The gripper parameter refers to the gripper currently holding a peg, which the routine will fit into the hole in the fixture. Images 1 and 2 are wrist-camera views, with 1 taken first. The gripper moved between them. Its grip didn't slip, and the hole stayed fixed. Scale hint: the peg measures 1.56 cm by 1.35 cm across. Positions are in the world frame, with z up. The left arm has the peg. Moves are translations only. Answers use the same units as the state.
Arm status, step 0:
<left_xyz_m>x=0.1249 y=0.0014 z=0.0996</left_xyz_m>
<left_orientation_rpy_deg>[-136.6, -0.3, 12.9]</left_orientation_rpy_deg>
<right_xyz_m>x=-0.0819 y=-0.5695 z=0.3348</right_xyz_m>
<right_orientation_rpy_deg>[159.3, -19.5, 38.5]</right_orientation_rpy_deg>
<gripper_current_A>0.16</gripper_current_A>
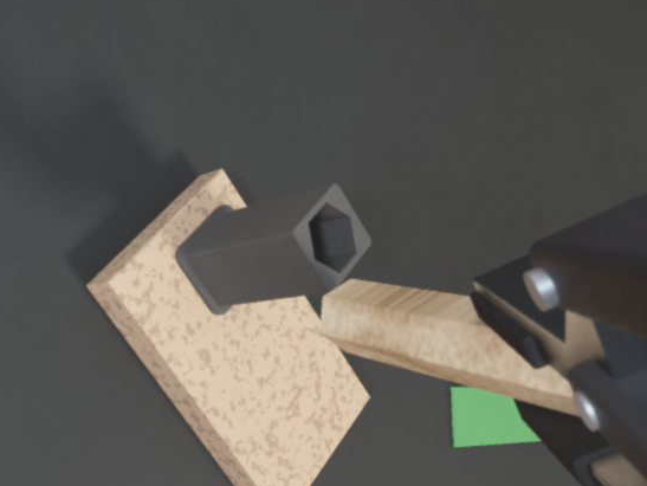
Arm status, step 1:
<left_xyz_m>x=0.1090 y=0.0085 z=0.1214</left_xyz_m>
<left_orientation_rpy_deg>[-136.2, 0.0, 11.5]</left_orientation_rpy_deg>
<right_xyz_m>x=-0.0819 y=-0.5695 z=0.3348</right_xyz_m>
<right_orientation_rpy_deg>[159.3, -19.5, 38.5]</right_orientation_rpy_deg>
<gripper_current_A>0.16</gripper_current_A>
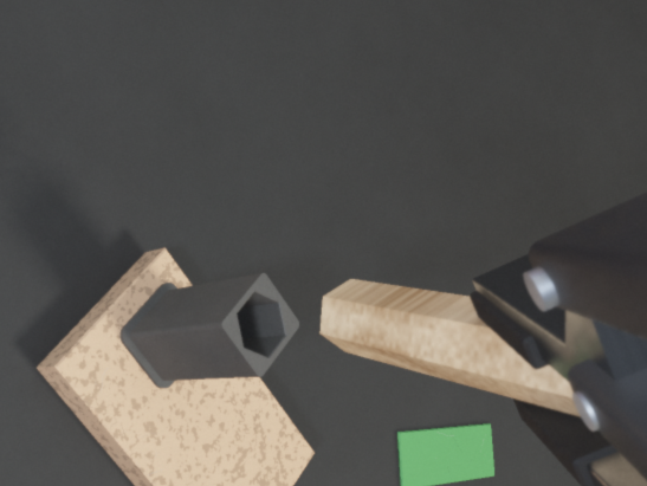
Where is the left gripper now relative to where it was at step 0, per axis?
x=-0.0159 y=0.0071 z=0.0218
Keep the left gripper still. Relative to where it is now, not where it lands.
x=0.0000 y=0.0000 z=0.0000
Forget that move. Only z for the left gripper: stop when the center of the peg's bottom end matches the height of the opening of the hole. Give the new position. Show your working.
Now at x=0.1090 y=0.0085 z=0.1214
Move by x=0.0000 y=0.0000 z=-0.0268
x: 0.1090 + 0.0000 = 0.1090
y: 0.0085 + 0.0000 = 0.0085
z: 0.1214 - 0.0268 = 0.0946
Answer: x=0.1090 y=0.0085 z=0.0946
